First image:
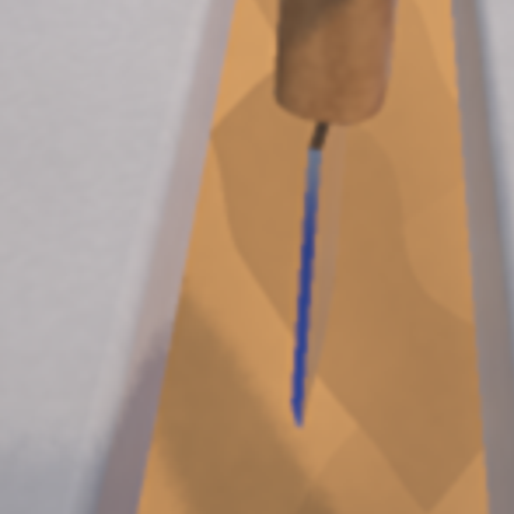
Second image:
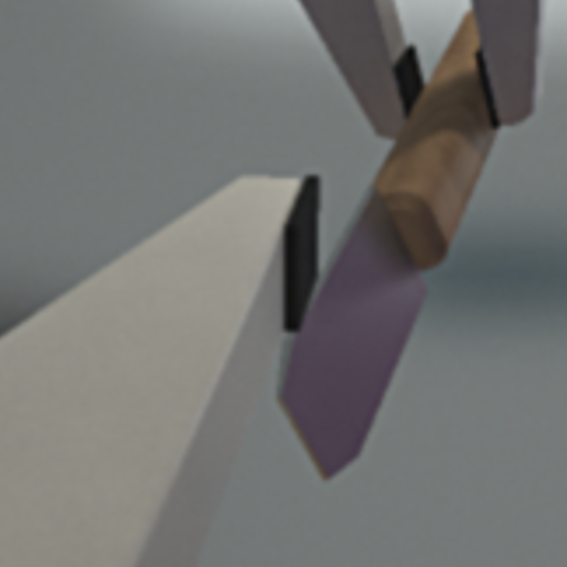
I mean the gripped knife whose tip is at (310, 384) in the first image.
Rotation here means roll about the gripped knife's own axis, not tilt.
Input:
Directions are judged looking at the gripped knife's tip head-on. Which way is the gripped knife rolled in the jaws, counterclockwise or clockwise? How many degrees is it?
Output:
Counterclockwise, 9°

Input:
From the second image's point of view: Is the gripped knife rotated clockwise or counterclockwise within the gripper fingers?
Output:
Counterclockwise

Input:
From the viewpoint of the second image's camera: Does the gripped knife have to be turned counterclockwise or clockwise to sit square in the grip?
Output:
Clockwise
